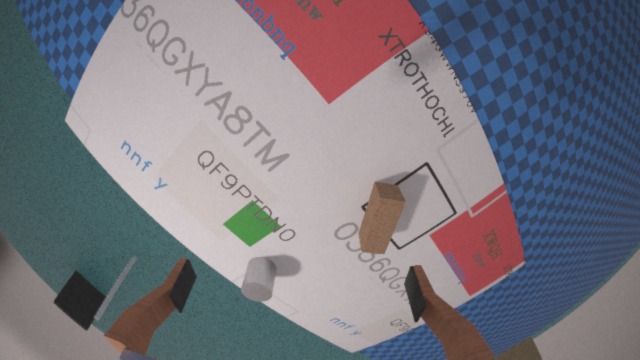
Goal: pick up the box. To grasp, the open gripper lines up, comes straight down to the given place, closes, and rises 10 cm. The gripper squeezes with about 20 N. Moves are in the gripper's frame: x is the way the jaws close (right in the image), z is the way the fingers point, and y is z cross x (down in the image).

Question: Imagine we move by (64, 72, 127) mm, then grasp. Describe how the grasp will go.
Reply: It's held firmly, and lifts cleanly.

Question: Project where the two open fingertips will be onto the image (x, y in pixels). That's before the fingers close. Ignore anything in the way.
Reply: (319, 227) and (419, 226)

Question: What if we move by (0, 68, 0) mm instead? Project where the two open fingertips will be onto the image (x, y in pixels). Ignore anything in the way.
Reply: (224, 334) and (381, 339)

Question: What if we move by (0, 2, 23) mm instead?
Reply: (208, 242) and (396, 246)

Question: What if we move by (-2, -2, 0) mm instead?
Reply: (189, 265) and (403, 273)

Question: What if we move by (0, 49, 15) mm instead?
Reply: (222, 301) and (384, 307)
